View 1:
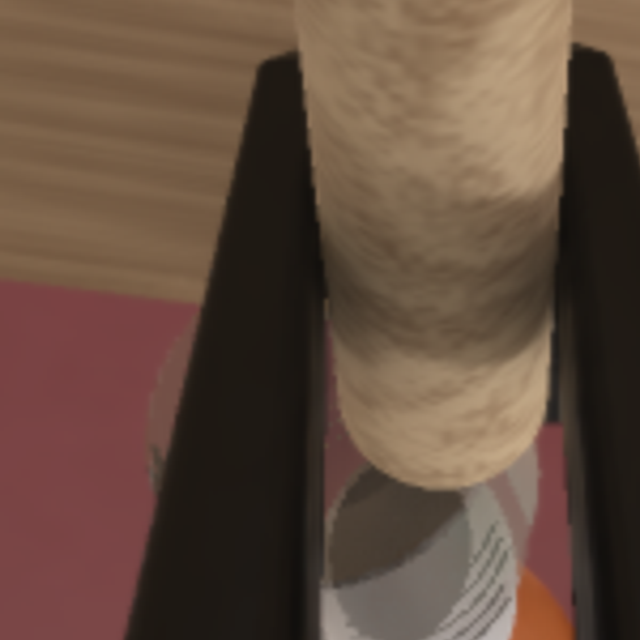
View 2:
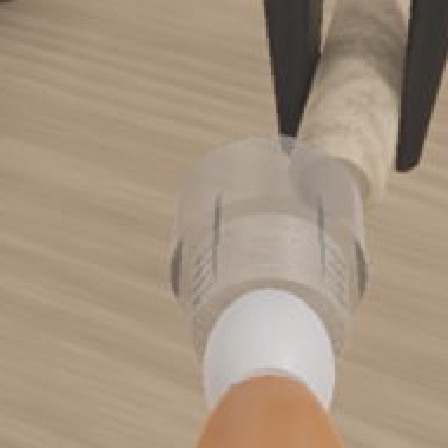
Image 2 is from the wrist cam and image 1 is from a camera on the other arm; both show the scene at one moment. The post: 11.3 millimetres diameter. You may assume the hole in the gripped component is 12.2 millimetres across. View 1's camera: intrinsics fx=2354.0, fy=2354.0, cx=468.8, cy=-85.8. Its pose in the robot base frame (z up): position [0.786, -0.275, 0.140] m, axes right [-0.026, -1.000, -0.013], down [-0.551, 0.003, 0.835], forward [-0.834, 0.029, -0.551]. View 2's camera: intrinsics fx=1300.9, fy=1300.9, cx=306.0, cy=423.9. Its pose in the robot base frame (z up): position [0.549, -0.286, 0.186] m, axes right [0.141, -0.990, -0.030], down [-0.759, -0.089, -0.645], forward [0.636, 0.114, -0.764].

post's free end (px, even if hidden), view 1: (443, 400)
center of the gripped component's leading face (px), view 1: (322, 409)
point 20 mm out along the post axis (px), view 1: (446, 534)
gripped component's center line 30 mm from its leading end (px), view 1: (429, 601)
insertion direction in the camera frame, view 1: [0.00, -0.58, -0.81]
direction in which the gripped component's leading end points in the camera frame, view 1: [-0.19, -0.59, -0.79]
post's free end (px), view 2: (334, 186)
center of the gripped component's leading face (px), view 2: (269, 212)
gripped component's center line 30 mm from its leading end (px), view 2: (269, 402)
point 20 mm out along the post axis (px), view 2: (305, 305)
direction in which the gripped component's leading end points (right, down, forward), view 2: [-0.02, -0.72, 0.69]
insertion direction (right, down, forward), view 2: [0.17, -0.73, 0.66]
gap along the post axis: 4 mm
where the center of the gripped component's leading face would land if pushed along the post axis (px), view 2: (275, 189)
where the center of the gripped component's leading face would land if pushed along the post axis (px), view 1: (318, 378)

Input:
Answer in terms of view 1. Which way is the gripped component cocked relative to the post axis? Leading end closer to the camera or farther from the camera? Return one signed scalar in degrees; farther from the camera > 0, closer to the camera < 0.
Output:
+2

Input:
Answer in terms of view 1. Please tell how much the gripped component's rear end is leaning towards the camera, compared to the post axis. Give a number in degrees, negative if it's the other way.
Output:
+2

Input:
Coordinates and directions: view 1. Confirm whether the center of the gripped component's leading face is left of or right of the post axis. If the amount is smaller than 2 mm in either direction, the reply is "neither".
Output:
left

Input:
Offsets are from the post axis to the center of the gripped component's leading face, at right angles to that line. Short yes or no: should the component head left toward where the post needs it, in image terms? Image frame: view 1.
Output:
No

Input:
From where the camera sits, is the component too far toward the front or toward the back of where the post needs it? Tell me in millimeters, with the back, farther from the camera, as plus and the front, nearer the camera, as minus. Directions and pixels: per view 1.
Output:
+2 mm

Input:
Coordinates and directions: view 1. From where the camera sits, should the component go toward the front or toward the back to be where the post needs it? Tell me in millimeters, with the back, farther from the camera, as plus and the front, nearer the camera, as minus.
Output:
-2 mm

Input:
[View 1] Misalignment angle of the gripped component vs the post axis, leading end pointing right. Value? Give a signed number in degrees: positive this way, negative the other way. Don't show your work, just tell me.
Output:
-11
